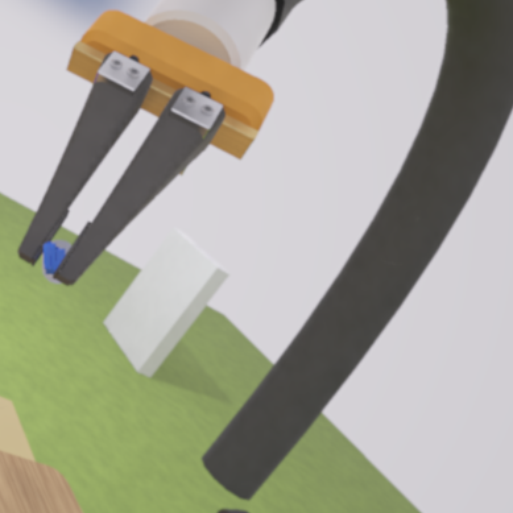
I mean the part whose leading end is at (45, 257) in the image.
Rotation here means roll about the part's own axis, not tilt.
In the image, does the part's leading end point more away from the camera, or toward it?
Toward

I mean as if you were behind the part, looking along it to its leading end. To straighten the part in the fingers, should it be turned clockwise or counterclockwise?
Counterclockwise
